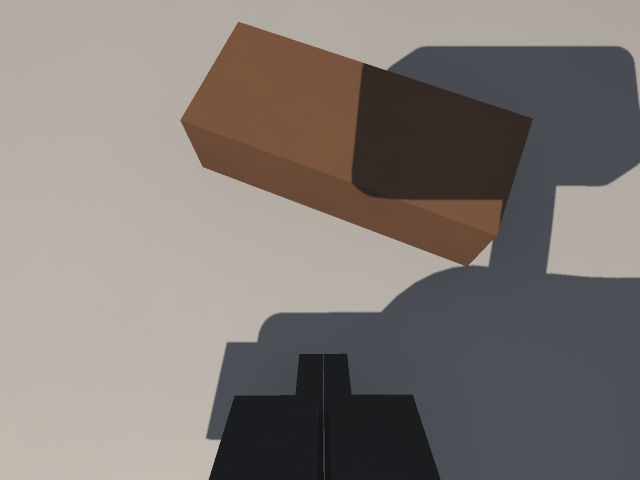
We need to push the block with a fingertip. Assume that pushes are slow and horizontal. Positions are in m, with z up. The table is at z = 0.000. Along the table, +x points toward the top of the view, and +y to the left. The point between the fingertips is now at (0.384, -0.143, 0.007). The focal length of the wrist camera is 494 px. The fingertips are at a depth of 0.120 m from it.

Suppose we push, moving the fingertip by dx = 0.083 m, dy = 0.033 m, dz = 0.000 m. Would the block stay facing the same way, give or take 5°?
No.
